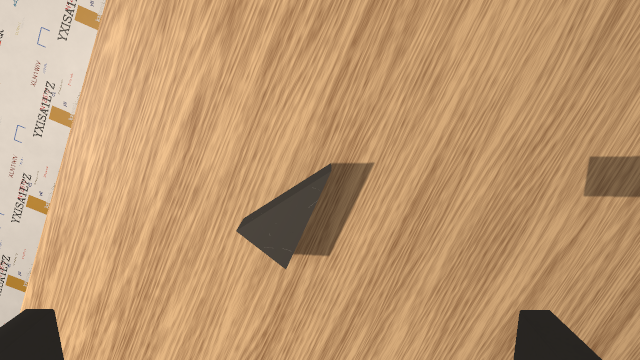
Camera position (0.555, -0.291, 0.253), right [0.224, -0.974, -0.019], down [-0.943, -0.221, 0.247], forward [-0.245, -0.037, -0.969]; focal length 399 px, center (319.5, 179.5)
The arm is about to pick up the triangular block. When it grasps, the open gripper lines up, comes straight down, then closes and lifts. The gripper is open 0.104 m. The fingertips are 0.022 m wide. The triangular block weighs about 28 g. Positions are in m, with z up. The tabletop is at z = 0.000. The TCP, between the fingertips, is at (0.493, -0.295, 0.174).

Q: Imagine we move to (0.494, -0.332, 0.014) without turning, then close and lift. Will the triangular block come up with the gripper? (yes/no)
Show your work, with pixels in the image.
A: Open fingertips: (285, 192) and (453, 191)
Their height above the table: 0.014 m
Way in: a finger hits the triangular block at (274, 213).
Answer: no

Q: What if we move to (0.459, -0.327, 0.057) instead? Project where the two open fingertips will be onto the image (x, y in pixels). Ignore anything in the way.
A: (255, 273) and (449, 273)

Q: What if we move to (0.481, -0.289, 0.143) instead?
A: (105, 314) and (436, 315)
